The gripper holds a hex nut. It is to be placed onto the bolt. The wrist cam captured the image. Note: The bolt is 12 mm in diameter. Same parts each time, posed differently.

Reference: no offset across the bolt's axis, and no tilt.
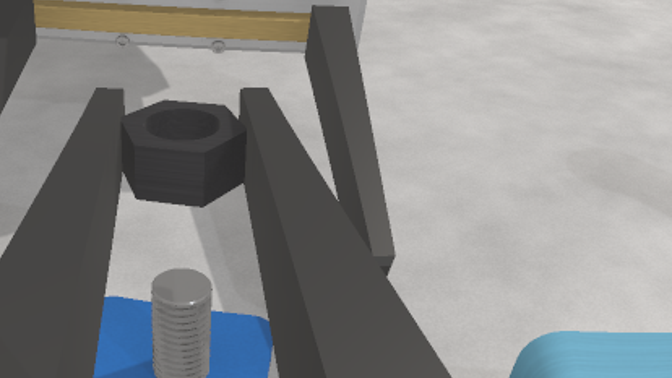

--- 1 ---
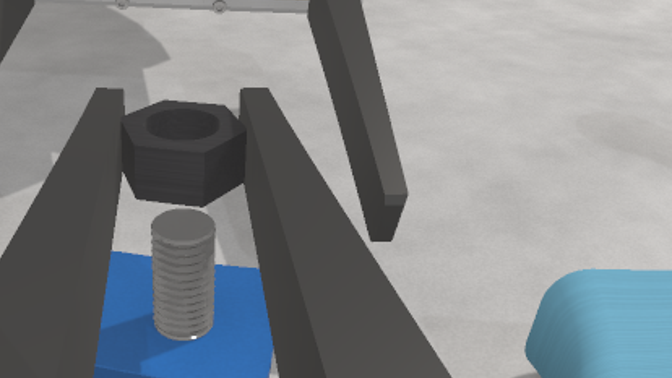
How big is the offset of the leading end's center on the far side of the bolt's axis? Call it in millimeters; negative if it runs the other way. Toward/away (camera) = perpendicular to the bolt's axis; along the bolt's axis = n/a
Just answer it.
0
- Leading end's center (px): (182, 176)

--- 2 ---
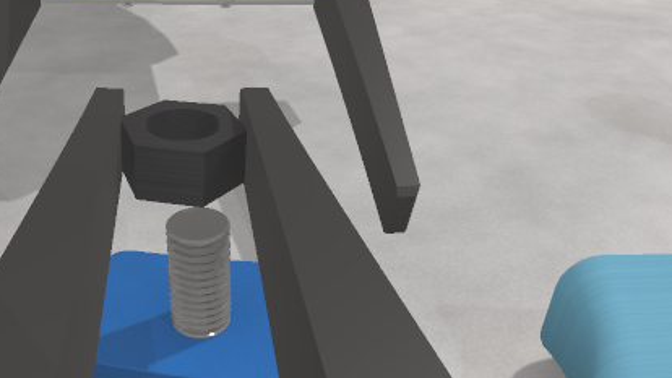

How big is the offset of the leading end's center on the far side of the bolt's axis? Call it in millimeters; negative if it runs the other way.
0
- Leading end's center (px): (182, 176)

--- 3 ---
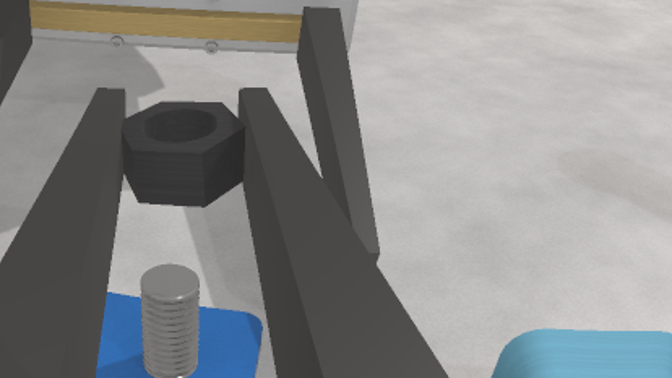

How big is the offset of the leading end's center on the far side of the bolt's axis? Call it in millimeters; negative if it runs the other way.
-3
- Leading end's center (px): (184, 176)

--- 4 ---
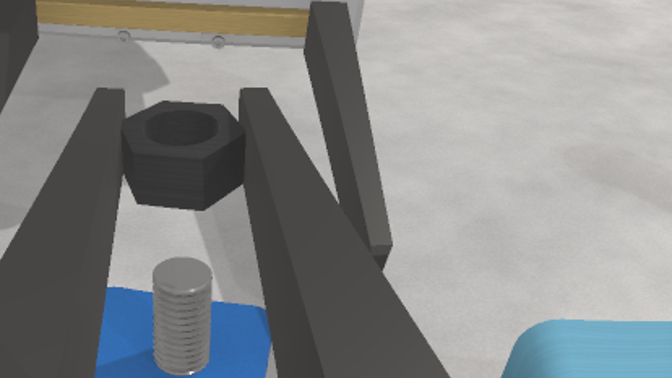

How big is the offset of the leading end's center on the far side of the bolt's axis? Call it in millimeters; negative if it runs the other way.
-2
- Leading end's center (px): (183, 177)

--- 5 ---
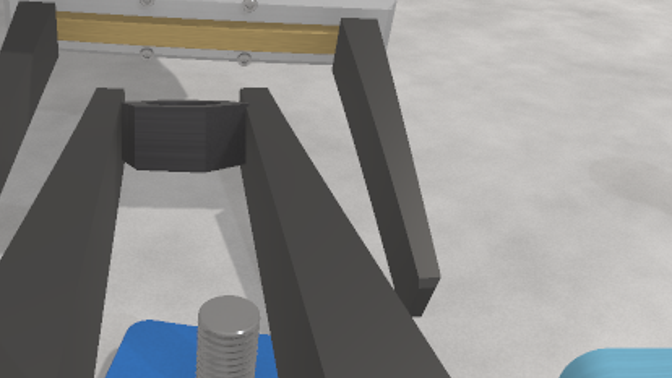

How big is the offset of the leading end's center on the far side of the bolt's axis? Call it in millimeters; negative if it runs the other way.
3
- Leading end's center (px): (183, 162)
